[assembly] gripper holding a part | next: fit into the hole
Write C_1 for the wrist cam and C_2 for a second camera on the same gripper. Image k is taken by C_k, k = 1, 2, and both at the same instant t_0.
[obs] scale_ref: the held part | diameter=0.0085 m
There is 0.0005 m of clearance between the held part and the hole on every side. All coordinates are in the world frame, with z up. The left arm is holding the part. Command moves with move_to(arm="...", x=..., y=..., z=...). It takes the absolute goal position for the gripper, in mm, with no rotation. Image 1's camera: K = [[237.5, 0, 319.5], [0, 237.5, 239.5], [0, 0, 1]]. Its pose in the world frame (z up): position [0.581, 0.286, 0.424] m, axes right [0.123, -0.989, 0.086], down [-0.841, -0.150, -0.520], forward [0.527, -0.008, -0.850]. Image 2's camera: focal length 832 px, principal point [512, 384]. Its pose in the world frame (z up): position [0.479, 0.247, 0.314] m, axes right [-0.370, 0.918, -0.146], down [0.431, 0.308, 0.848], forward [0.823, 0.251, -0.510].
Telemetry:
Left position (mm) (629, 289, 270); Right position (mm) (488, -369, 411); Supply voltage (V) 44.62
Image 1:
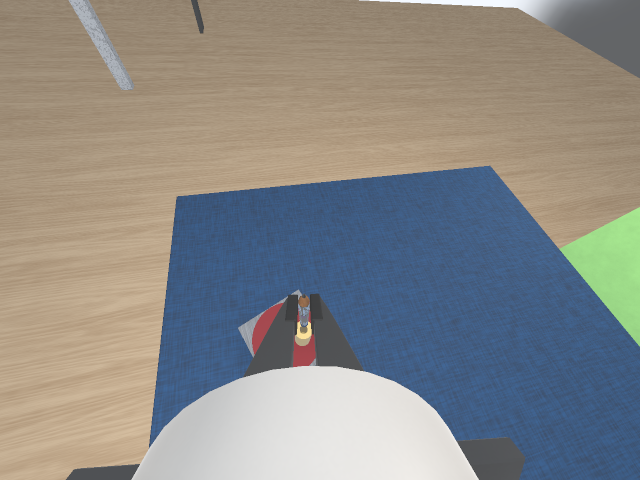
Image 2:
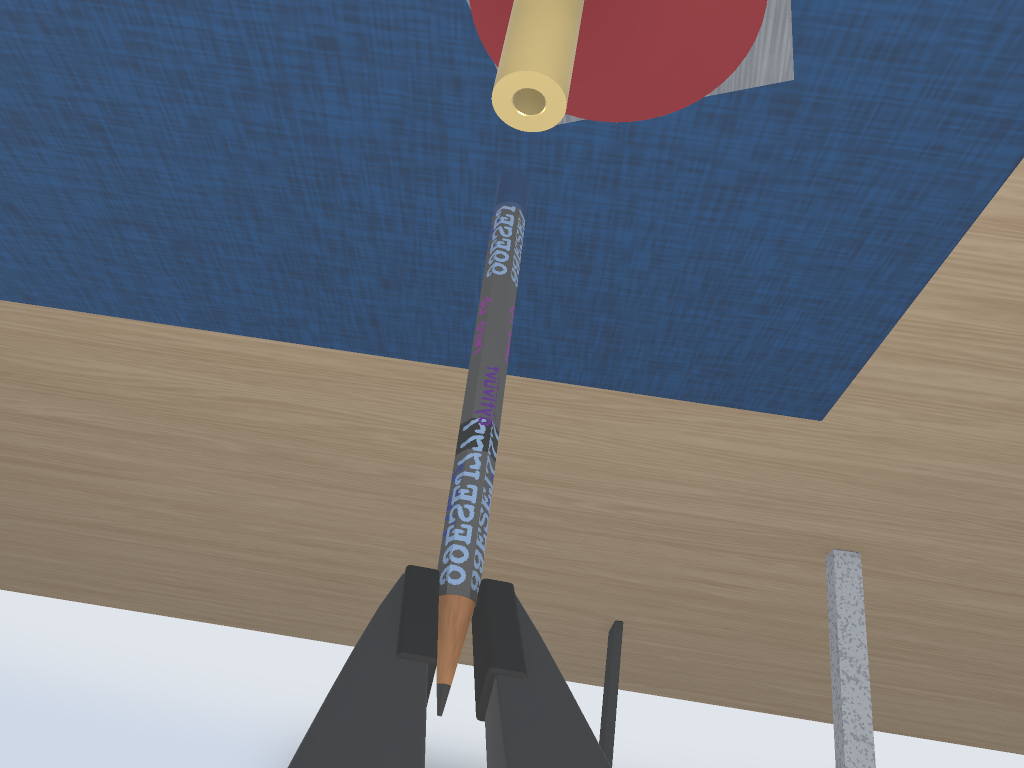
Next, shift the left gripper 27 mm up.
move_to(arm="left", x=629, y=289, z=297)
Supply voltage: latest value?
44.62 V
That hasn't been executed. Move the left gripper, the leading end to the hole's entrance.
move_to(arm="left", x=628, y=289, z=240)
